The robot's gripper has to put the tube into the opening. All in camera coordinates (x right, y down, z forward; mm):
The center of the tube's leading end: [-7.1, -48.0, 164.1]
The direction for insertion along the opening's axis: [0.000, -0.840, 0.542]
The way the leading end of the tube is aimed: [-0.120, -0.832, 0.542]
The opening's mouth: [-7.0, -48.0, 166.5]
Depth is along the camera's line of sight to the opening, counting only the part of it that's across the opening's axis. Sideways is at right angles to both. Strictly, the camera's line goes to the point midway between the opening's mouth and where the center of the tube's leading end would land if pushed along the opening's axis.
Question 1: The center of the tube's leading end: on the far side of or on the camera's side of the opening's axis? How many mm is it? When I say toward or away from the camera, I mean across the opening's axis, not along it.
camera's side, 2.1 mm
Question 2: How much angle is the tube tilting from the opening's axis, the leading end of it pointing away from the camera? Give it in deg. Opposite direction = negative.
+1
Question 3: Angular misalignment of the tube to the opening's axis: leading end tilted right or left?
left
